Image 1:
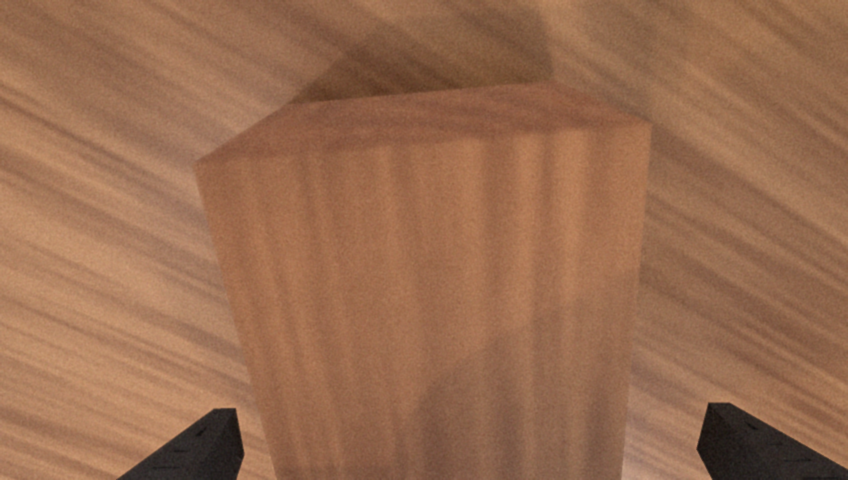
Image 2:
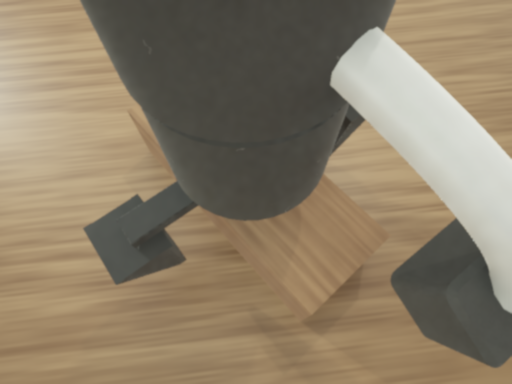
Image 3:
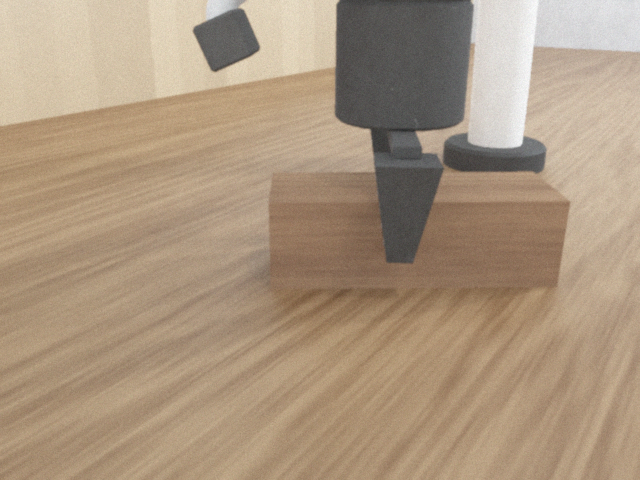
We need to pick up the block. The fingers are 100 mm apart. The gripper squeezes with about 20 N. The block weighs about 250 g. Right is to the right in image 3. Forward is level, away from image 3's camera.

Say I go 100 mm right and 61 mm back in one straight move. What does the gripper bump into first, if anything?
The block
